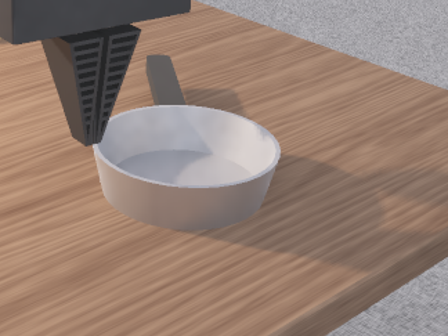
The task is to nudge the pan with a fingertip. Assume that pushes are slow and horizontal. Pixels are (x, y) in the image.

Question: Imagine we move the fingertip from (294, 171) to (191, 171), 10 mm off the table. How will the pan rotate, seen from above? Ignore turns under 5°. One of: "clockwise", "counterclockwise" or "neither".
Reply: neither

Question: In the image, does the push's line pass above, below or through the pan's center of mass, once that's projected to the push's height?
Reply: Through it

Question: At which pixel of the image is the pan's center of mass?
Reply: (182, 166)

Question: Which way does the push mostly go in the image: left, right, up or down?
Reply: left
